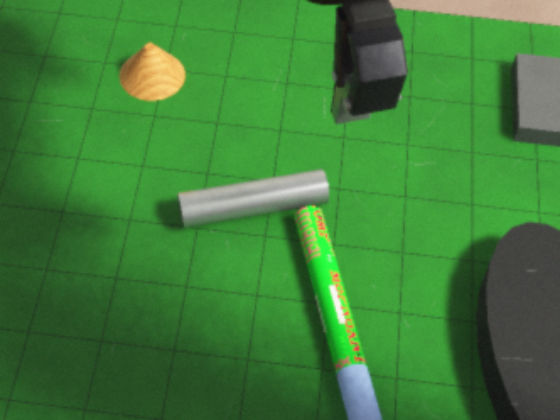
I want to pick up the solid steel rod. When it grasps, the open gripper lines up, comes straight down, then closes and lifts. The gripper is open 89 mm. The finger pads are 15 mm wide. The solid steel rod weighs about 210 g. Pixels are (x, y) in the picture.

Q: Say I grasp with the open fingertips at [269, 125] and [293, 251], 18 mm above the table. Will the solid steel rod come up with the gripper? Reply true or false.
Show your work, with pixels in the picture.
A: Way in: clear.
The fingers overlap it by 2 mm from their tips.
They meet a corner or a slope.
That's too steep for friction to hold.
Answer: false
